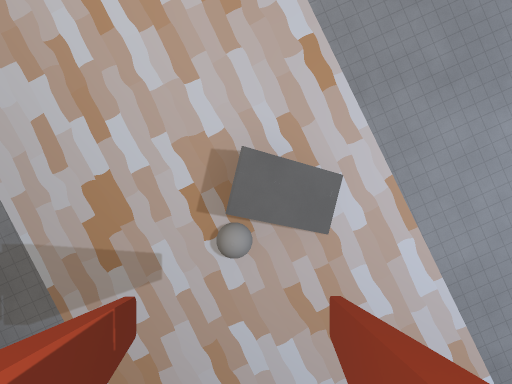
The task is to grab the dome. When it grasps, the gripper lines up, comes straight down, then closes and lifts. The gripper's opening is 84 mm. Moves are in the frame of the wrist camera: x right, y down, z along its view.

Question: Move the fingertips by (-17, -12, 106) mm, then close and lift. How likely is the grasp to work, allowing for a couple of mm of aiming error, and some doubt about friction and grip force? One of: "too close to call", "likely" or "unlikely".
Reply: too close to call

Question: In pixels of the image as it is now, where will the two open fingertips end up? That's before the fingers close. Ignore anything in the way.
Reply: (174, 242) and (274, 241)

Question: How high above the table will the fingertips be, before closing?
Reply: 8 mm

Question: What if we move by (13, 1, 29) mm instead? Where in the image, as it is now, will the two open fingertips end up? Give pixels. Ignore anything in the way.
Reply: (184, 291) and (337, 291)

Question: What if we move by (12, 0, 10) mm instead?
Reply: (171, 305) and (348, 304)

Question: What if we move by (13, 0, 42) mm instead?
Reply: (191, 282) and (331, 281)

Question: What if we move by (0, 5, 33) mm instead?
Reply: (163, 296) and (312, 295)

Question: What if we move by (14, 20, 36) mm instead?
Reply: (190, 321) and (336, 321)

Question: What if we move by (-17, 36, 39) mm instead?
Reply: (138, 345) and (281, 344)

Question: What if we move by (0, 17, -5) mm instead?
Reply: (131, 362) and (332, 362)

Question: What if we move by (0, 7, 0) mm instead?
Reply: (137, 331) and (330, 330)
